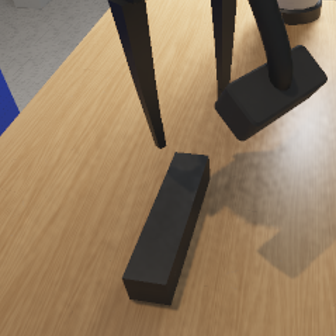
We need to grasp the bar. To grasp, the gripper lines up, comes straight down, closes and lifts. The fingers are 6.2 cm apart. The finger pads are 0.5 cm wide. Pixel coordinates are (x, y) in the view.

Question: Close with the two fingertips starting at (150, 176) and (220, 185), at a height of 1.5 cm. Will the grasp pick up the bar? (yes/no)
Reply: yes
